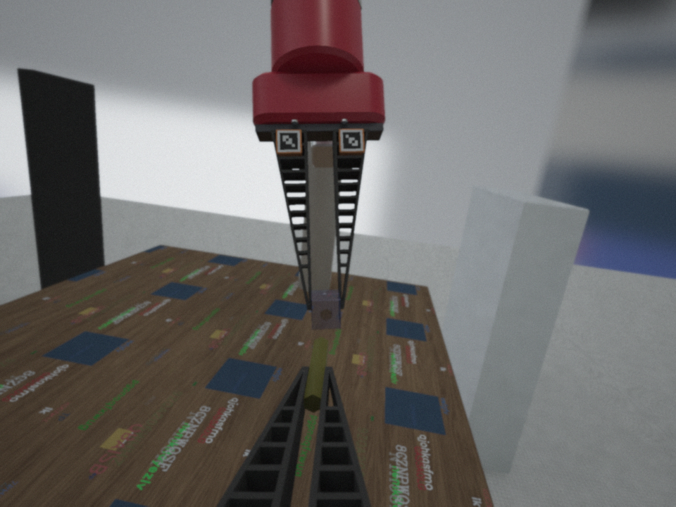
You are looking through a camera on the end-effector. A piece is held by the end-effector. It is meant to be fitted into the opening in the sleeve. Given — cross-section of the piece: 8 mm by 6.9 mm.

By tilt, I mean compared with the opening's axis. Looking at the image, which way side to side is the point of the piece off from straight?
Right
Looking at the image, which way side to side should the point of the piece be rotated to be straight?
Left
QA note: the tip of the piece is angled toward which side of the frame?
Right
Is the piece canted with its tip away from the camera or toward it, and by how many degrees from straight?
Tip toward the camera, 3°
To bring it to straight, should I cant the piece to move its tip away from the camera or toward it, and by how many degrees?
Tip away from the camera, 3°
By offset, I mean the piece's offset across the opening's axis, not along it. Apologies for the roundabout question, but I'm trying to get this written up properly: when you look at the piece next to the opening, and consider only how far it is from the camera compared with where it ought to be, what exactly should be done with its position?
Move it farther from the camera
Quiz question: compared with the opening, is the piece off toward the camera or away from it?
Toward it
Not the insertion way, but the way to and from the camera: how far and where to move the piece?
2.3 mm farther from the camera
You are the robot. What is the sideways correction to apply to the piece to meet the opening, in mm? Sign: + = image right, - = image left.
+3.5 mm
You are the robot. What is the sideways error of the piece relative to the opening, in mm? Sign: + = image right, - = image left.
-3.5 mm
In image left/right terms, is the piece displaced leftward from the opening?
Yes
